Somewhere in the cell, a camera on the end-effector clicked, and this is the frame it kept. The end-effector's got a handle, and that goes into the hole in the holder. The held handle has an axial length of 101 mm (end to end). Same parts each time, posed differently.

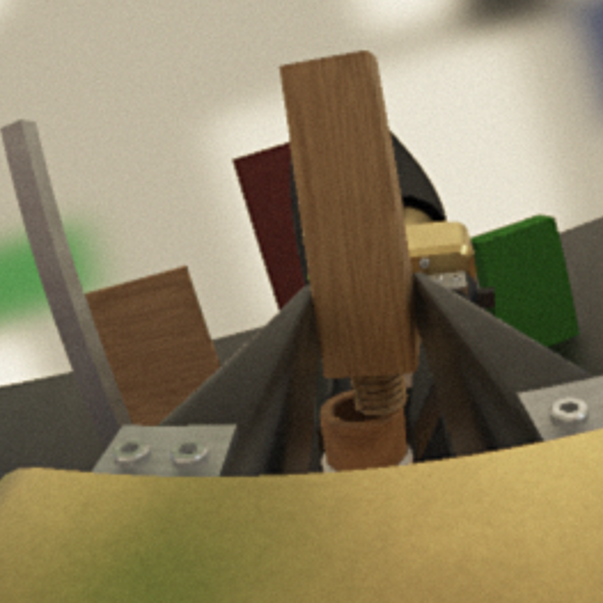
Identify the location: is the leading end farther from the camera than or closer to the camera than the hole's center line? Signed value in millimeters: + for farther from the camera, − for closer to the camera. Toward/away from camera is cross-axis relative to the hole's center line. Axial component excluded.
0
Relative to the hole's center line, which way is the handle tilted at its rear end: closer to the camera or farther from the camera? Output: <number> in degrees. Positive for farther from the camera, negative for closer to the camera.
-1
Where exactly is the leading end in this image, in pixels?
[381, 403]
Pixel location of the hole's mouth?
[361, 406]

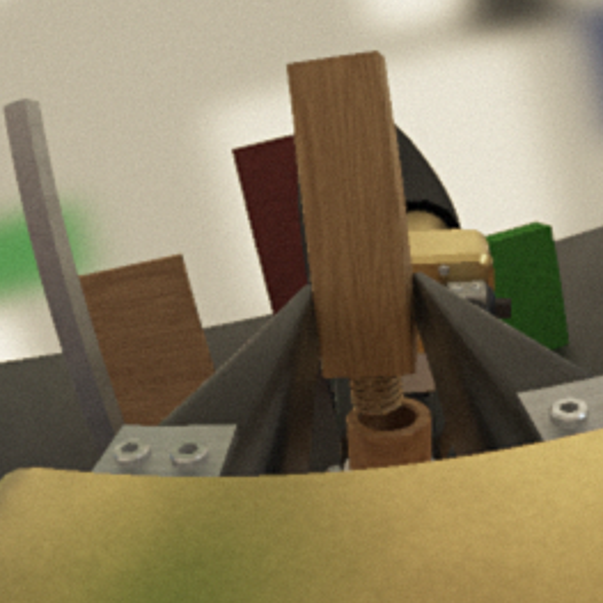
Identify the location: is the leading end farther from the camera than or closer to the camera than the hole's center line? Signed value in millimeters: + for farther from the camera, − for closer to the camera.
+2
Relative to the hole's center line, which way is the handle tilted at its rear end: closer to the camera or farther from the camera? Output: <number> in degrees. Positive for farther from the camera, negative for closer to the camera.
-3
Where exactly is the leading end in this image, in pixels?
[377, 402]
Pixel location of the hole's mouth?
[388, 415]

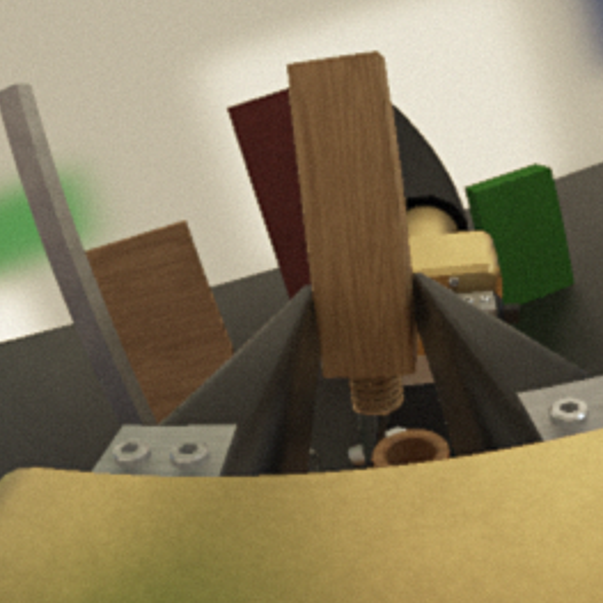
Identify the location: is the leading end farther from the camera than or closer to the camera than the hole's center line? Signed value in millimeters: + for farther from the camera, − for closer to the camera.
-5
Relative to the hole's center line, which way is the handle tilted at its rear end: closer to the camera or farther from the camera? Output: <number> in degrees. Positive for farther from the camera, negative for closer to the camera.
+3
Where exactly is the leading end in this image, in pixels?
[377, 402]
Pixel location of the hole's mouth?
[410, 451]

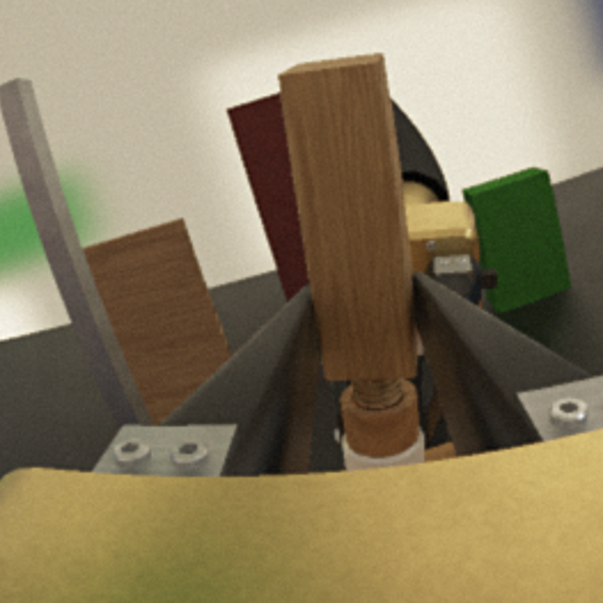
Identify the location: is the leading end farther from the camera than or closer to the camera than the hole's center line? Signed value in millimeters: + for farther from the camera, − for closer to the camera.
-9
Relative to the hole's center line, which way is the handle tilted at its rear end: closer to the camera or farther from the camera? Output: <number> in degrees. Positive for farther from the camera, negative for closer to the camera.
-8
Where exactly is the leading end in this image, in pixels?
[378, 393]
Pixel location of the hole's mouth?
[378, 394]

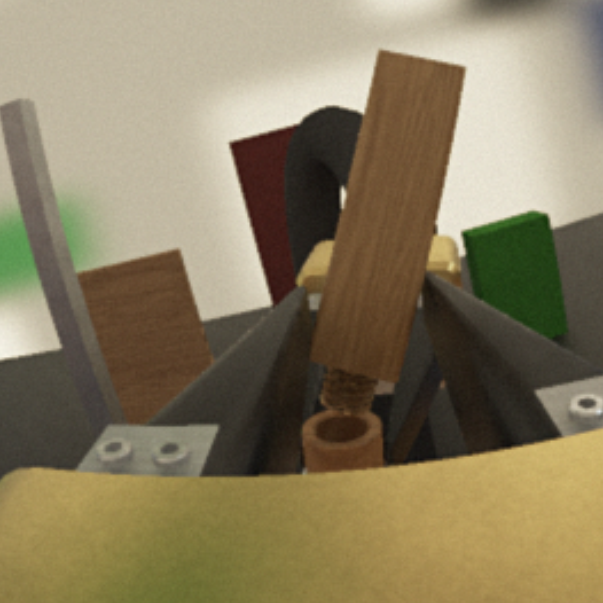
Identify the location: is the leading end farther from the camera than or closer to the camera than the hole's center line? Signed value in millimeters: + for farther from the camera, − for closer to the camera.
-5
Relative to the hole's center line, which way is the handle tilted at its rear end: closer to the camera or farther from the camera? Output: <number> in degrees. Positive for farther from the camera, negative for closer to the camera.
+1
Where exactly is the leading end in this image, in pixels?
[344, 403]
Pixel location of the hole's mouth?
[341, 426]

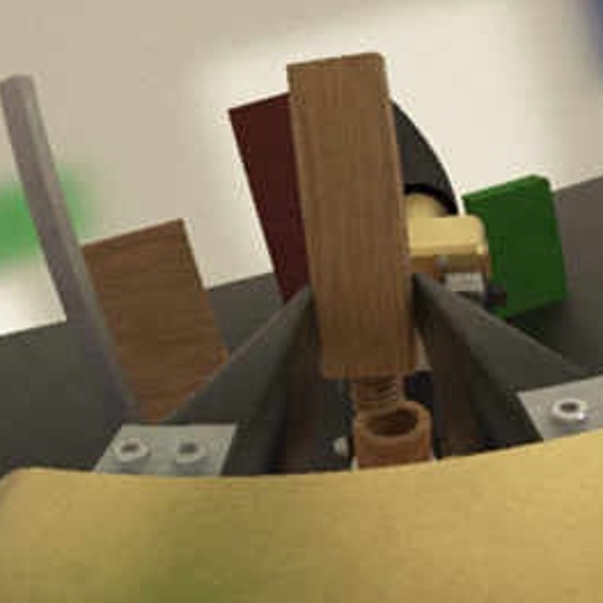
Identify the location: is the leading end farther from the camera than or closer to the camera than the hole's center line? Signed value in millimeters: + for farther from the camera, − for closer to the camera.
-7
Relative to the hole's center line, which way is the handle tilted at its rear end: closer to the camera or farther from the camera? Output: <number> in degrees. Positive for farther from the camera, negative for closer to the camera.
+2
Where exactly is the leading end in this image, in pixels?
[378, 402]
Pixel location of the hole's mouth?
[391, 419]

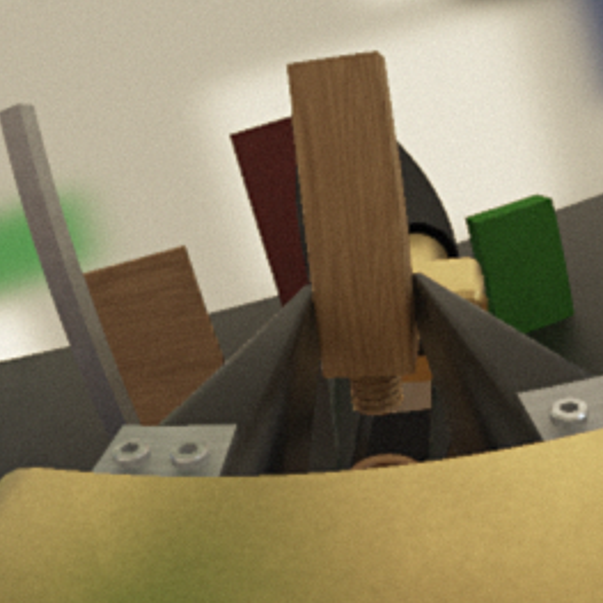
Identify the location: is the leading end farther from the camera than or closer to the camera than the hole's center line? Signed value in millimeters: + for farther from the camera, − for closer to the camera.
0
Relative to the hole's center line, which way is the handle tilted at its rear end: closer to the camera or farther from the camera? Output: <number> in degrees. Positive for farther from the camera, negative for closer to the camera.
0
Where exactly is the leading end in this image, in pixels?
[377, 402]
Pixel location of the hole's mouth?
[384, 476]

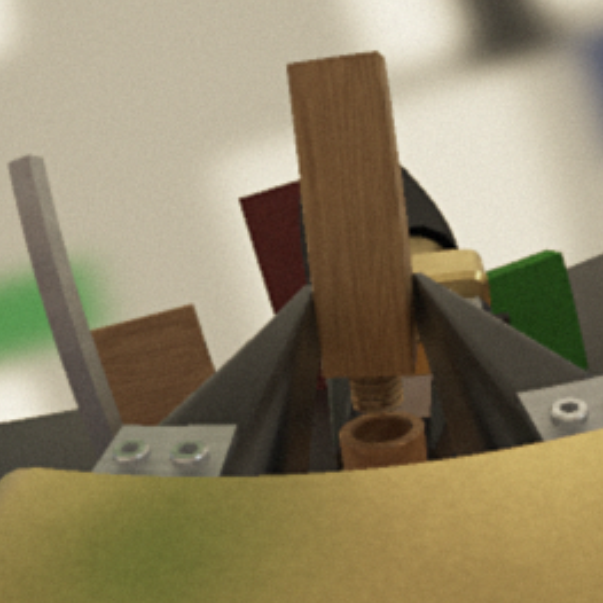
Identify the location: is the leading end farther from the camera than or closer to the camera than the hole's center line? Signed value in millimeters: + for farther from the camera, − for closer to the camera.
+5
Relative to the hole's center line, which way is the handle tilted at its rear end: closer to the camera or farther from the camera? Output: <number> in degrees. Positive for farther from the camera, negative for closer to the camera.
-7
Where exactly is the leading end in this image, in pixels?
[377, 402]
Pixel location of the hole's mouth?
[381, 428]
